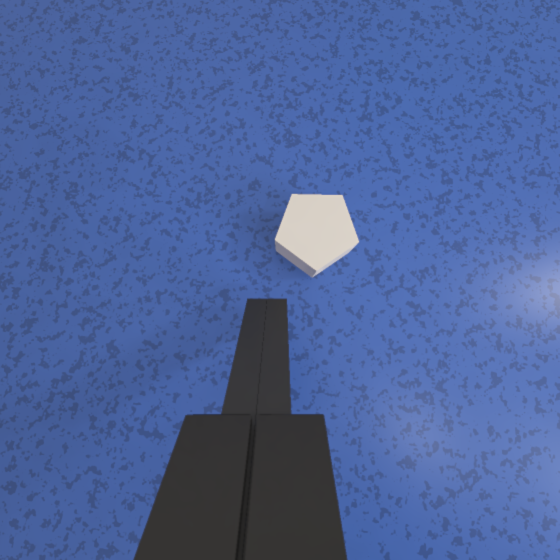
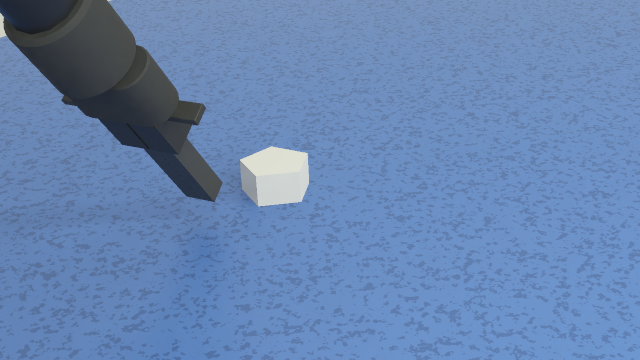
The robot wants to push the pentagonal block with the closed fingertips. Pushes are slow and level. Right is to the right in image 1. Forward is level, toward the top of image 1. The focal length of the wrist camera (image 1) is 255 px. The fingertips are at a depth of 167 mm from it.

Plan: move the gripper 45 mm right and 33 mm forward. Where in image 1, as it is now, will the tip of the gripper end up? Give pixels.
(334, 259)

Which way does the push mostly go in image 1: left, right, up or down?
right

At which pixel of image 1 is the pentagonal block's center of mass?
(314, 234)

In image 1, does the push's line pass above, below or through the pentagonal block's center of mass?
Below it

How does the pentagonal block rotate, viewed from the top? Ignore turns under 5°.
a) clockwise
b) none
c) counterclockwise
c

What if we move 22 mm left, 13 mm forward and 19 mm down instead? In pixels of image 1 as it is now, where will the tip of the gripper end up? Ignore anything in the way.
(239, 292)

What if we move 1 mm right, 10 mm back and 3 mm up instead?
(269, 325)
